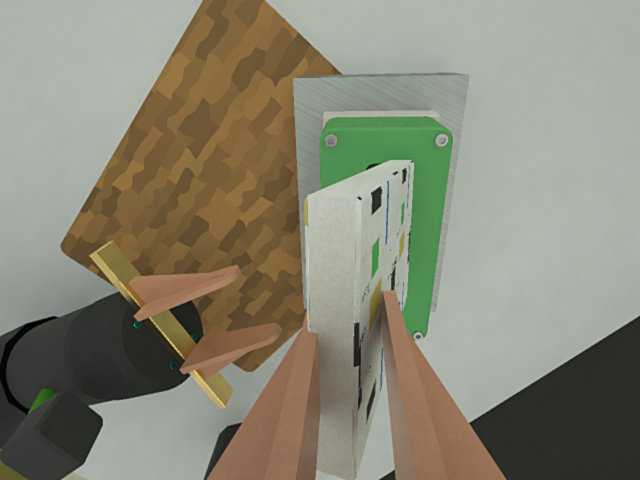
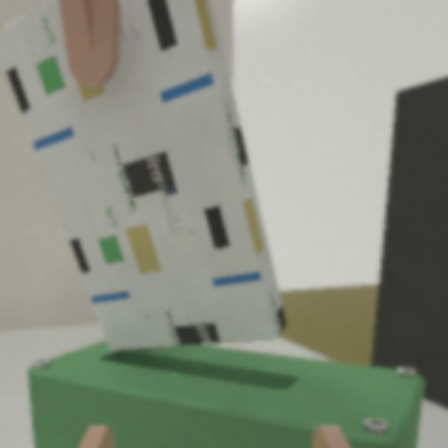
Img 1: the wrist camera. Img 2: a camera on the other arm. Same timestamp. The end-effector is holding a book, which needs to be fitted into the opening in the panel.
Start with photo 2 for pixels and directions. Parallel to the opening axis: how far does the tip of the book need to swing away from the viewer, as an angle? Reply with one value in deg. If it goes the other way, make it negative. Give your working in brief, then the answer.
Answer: If it were straight, the book would be seen about 76° from end-on
It's seen about 69° from end-on
Its back end leans 76 - 69 = 7° toward the viewer, so its tip points away from the viewer
Final answer: -7
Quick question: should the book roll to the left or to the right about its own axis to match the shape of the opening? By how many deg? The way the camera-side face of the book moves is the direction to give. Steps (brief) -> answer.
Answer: Across its tip, its midline runs from [117, 345] to [282, 332]
Matched to the opening, that would run from [118, 343] to [281, 333]
So it's rolled about 2° to the right
Final answer: 2 degrees left
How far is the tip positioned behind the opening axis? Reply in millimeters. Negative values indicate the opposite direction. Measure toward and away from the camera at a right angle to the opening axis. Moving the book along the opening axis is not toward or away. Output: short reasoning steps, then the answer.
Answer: Photo 2: tip at [191, 339], opening at [191, 367]
Photo 1: tip at [398, 231], opening at [378, 233]
Let g be the gap along the axis, d the offset away from photo 2's camera, and s the offset to the right in photo 2
s ≈ 0.1 mm
In photo 2 it looks 9.8 mm out along the axis: 0.96 g + 0.29 d = 9.8
In photo 1 it looks 9.1 mm across the axis (right is positive): 0.95 d + 0.31 s = 9.1
Solving: g = 7.3 mm, d = 9.5 mm
Final answer: 9.5
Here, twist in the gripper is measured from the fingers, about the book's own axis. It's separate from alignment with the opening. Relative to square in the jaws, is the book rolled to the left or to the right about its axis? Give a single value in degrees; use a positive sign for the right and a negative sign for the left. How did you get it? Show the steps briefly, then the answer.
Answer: Across its tip, its midline runs from [117, 345] to [282, 332]
Square in the fingers, that would run from [116, 346] to [283, 331]
So it's rolled about 1° to the left
Final answer: -1
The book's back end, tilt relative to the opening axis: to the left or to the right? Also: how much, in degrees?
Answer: 16 degrees left
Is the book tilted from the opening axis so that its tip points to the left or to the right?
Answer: right
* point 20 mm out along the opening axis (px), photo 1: [382, 252]
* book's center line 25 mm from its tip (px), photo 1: [390, 246]
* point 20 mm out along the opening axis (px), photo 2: [191, 308]
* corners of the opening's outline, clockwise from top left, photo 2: [94, 359], [120, 349], [302, 376], [285, 391]
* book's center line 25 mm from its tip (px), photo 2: [171, 271]
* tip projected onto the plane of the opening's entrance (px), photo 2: [192, 359]
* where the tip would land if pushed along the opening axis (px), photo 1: [396, 225]
